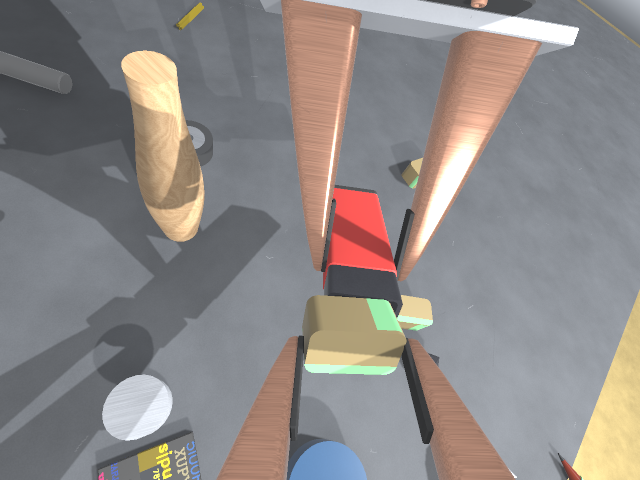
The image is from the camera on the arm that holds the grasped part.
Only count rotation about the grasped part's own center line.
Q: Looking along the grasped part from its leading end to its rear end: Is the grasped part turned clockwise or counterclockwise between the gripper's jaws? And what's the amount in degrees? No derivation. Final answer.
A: 8.9° counterclockwise
